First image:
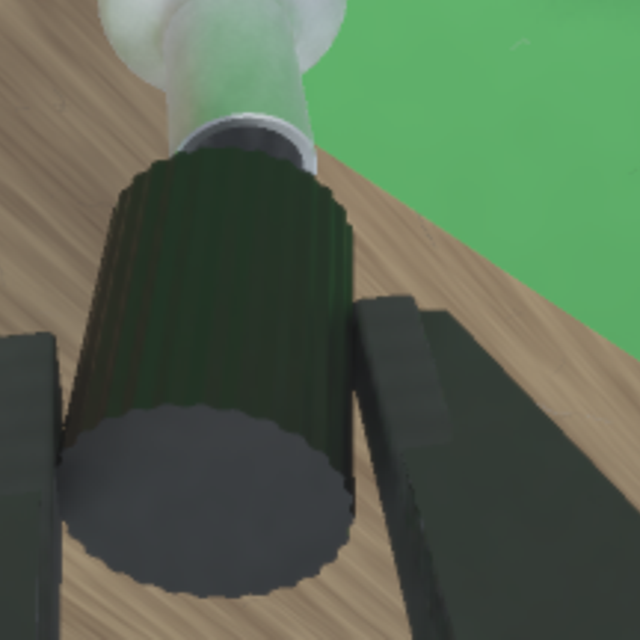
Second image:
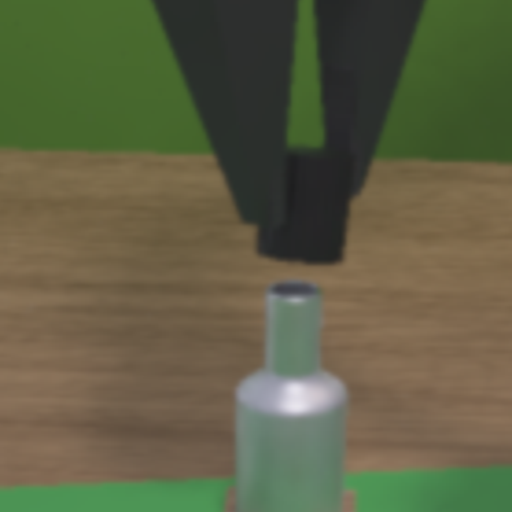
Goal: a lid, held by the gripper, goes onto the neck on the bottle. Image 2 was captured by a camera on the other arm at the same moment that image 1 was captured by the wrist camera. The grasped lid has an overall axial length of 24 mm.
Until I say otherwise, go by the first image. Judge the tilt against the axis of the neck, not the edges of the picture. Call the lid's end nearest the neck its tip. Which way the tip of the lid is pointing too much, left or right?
It points too much to the right.

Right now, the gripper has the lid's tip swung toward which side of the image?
Right

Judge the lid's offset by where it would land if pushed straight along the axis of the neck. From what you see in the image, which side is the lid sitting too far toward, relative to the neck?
The left

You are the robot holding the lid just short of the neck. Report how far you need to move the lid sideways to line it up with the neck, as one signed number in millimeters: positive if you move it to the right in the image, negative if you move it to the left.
+1.7 mm
